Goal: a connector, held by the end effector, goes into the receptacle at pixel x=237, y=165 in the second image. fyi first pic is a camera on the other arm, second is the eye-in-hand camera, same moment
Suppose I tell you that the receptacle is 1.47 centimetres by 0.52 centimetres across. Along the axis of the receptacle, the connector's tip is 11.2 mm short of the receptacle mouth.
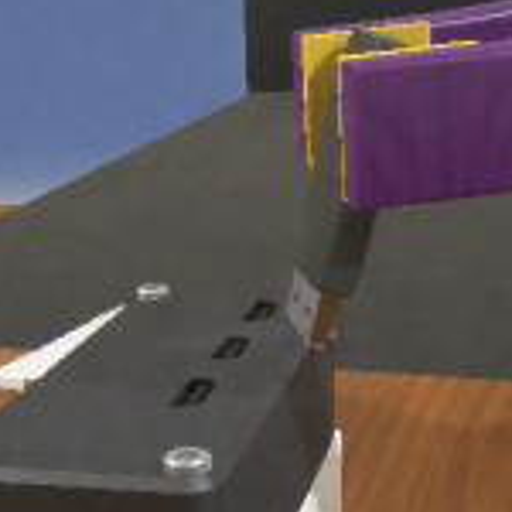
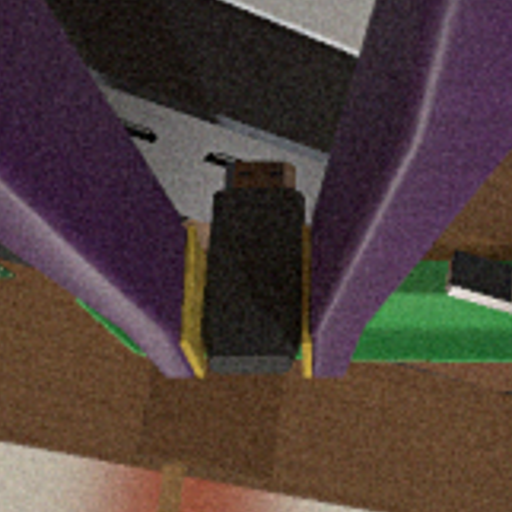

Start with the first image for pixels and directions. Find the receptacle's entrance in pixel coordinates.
(194, 392)
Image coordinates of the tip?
(309, 330)
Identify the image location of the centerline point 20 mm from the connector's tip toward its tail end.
(338, 211)
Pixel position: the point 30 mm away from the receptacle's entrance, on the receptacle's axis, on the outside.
(185, 215)
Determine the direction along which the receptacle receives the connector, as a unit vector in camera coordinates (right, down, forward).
[0.04, 0.93, 0.37]
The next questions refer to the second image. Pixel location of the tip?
(261, 167)
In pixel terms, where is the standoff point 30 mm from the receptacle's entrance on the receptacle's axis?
(218, 286)
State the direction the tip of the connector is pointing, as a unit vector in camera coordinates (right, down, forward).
[0.00, -0.81, 0.59]
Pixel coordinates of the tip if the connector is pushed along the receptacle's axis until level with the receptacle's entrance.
(267, 120)
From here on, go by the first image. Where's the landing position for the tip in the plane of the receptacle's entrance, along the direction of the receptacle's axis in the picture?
(310, 396)
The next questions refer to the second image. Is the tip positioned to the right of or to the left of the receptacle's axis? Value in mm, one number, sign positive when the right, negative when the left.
+5.0
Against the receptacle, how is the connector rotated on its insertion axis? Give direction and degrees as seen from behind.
Anticlockwise 27°
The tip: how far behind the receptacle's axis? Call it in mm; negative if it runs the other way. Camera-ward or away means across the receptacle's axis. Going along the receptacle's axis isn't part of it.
-18.9
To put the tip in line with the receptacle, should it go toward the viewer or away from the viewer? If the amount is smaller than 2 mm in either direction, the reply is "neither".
away
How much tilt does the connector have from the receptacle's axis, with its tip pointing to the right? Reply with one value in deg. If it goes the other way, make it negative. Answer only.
-3
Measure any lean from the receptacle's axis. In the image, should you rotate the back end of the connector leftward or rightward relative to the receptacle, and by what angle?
Leftward, 3°
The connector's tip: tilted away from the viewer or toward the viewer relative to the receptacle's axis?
away
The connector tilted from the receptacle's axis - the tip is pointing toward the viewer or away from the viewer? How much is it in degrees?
away, 14°
